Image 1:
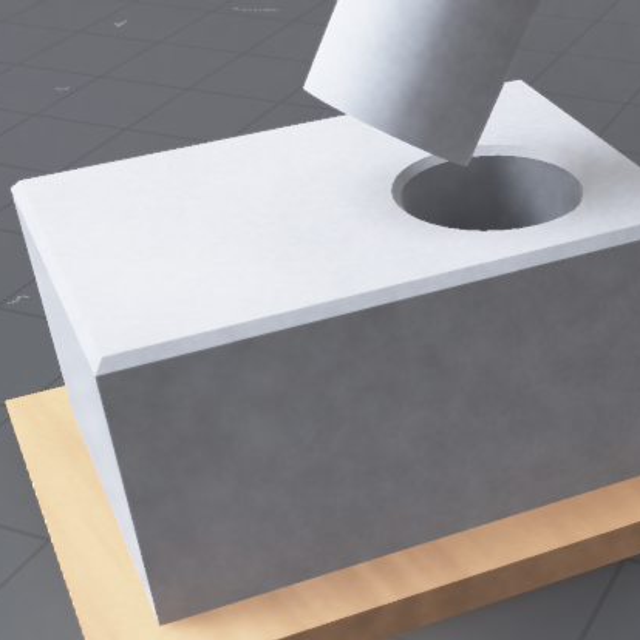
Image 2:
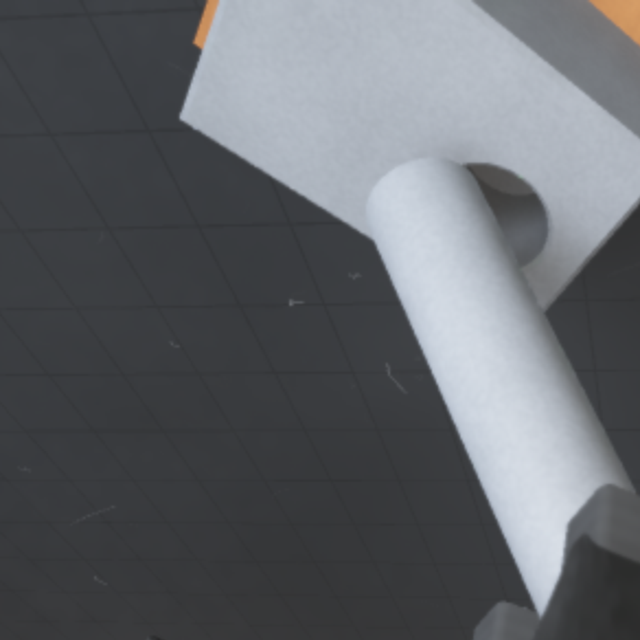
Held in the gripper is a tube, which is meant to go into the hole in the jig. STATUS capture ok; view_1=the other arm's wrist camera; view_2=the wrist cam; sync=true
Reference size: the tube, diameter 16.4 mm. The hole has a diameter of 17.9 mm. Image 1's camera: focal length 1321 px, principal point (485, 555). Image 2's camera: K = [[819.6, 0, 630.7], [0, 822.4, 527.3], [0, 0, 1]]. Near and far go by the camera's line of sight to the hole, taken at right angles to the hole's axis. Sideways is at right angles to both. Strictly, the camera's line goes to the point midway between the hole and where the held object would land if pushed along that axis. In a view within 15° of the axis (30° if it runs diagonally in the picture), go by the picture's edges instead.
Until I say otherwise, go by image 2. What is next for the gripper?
Tilt the tube's tail end 33 deg left and 2 deg to the near side, pivoting on its tip. Move the tube 9 mm right and 3 mm to the far side. Then guide it straight in.
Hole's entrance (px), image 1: (491, 185)
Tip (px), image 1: (386, 126)
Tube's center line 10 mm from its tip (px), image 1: (431, 20)
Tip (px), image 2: (424, 207)
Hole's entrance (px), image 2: (489, 224)
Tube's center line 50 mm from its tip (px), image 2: (566, 505)
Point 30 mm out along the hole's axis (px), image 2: (451, 353)
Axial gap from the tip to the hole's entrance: 7 mm
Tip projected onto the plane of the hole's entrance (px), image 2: (434, 179)
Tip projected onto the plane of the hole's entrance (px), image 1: (392, 202)
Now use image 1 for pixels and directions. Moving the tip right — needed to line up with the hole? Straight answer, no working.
Yes
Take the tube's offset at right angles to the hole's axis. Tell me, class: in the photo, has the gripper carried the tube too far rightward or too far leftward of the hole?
It has carried it too far leftward.
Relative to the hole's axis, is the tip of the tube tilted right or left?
Left
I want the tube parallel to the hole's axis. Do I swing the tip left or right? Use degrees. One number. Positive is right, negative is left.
28
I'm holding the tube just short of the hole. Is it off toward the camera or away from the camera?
It's off toward the camera.
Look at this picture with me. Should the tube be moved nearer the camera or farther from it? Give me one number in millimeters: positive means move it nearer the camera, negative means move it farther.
-3 mm
